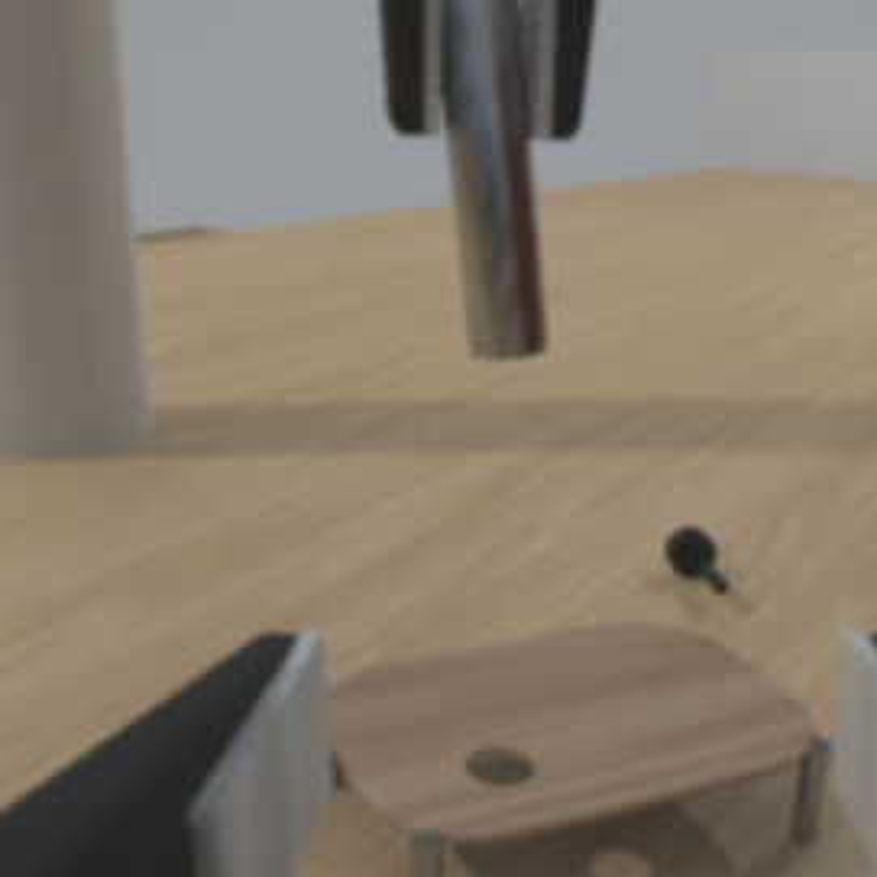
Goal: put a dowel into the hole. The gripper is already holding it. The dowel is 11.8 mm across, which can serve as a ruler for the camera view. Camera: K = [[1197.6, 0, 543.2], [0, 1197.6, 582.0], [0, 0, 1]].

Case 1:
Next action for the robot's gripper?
Tilt the dowel's top 7° right, pivoting on its leading end. Shift the dowel 0.7 mm right and 4.1 mm toward the camera. Then slide it straight in.
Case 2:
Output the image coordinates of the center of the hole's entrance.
(500, 765)
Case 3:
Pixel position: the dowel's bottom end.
(509, 349)
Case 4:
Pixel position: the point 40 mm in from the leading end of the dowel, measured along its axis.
(480, 56)
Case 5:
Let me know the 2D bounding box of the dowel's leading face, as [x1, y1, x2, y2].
[470, 339, 549, 360]
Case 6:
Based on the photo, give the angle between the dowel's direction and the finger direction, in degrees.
8°
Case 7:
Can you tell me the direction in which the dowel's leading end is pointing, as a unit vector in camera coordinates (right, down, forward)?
[0.09, 0.90, 0.42]
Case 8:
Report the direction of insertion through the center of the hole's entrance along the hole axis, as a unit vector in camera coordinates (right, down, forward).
[-0.04, 0.92, 0.40]
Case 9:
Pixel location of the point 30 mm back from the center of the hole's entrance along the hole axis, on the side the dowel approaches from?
(506, 603)
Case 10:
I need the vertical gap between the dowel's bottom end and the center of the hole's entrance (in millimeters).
69.5 mm
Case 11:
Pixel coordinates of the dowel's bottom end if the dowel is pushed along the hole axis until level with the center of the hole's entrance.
(497, 752)
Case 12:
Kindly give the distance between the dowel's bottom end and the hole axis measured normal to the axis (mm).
4.1 mm
